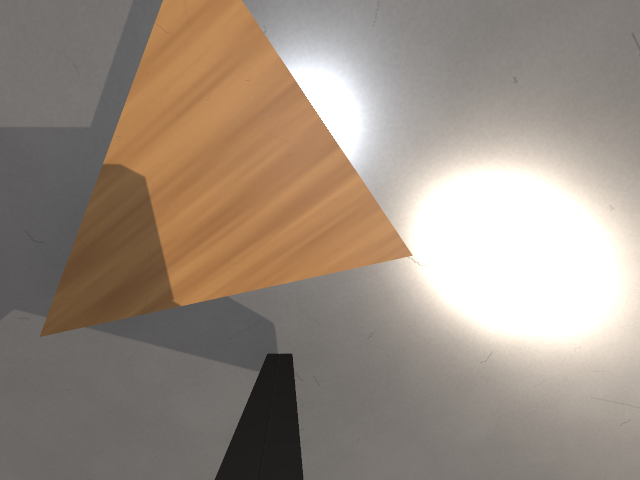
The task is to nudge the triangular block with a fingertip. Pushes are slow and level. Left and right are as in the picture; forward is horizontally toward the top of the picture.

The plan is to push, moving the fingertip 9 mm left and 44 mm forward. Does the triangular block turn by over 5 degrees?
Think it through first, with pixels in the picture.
The push goes from [282, 373] to [232, 218].
In the picture, it goes mostly up.
The center of mass is at [220, 197].
The push's line passes through the center of mass.
Pushing up, through the center of mass, slides it with almost no turn.
Answer: No.
